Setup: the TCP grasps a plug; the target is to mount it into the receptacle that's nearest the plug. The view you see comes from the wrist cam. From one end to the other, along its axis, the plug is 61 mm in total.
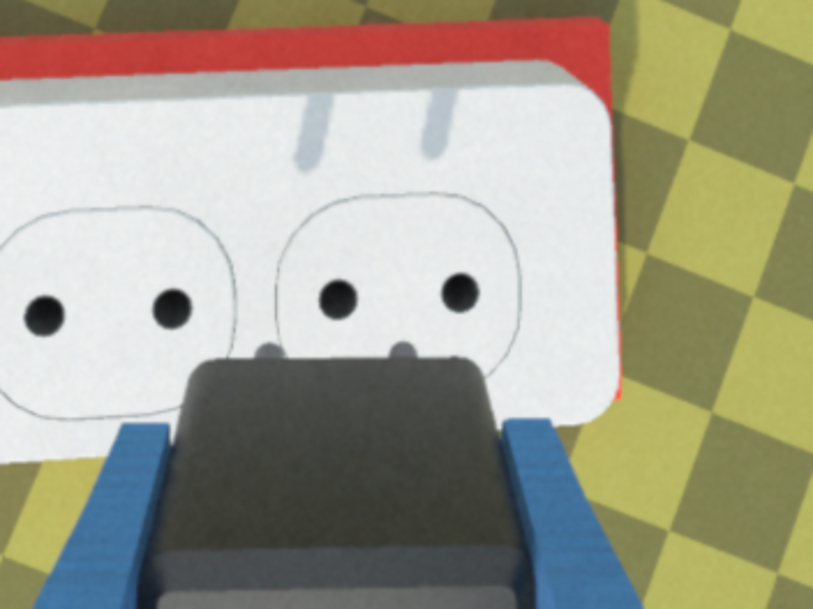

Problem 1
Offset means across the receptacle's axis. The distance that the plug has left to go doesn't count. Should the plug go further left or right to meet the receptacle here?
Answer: right
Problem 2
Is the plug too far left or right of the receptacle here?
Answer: left
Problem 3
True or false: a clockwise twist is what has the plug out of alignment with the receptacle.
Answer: True
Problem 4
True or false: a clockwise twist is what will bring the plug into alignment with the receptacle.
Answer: False
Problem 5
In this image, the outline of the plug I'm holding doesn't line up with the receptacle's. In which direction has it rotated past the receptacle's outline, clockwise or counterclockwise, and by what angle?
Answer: Clockwise, 2°.
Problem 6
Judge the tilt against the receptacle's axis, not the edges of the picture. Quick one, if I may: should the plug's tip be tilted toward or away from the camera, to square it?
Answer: Away
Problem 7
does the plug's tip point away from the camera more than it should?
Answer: no
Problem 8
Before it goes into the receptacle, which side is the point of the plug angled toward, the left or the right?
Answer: It's angled toward the right.
